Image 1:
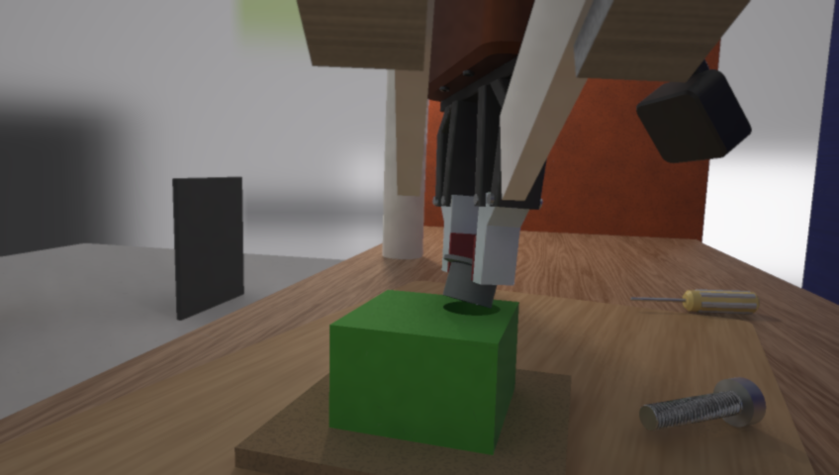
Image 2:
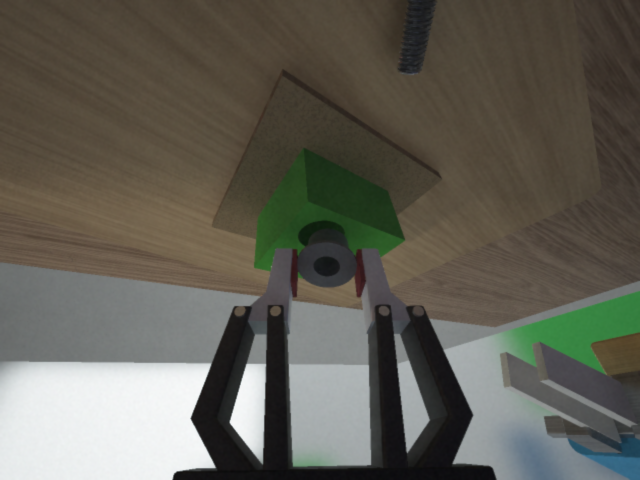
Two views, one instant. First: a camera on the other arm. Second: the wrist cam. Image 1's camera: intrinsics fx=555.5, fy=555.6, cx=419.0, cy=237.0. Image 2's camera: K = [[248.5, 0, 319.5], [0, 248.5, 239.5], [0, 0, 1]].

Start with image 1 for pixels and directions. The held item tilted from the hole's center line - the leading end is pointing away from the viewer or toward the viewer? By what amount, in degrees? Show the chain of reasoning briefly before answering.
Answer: If it were straight, the held item would be seen about 76° from end-on
It's seen about 91° from end-on
Its back end leans 91 - 76 = 15° away from the viewer, so its leading end points toward the viewer
So: Toward, 15°

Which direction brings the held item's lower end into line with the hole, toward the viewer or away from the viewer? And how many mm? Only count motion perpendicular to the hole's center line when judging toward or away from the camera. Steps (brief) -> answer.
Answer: Image 1: leading end at [466, 301], hole at [471, 307]
Image 2: leading end at [328, 245], hole at [321, 236]
Let g be the gap along the axis, d the offset away from image 1's camera, and s the offset to the right in image 1
s ≈ -2.5 mm
In image 1 it looks 2.9 mm out along the axis: 0.97 g + 0.25 d = 2.9
In image 2 it looks 3.3 mm across the axis (right is positive): -0.89 d + 0.45 s = 3.3
Solving: g = 4.3 mm, d = -5.0 mm
So: Away, 5.0 mm

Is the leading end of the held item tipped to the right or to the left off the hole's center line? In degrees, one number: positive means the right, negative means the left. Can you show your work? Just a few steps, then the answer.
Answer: Leading end at [466, 301]
10 mm back along its center line: [472, 281]
If it were straight, that would be at [467, 281]
The difference has a component of 4.7 px to the right
At about 2.09 px/mm, that's 4.7 / 2.09 = 2.2 mm
Its back end leans asin(2.2 / 10) = 13° that way, so its leading end points to the left
So: -13

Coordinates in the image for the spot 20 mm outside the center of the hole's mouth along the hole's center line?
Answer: [473, 267]

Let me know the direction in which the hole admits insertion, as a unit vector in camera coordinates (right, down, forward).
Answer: [-0.03, 0.99, 0.13]

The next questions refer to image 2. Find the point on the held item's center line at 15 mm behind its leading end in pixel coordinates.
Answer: [327, 261]

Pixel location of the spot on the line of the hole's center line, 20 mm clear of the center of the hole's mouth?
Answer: [324, 264]

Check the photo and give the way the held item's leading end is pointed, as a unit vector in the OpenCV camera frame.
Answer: [0.07, -0.59, 0.81]

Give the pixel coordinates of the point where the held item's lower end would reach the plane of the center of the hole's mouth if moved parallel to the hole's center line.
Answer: [327, 239]

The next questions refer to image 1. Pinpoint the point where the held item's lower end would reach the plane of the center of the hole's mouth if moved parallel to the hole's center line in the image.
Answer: [466, 310]
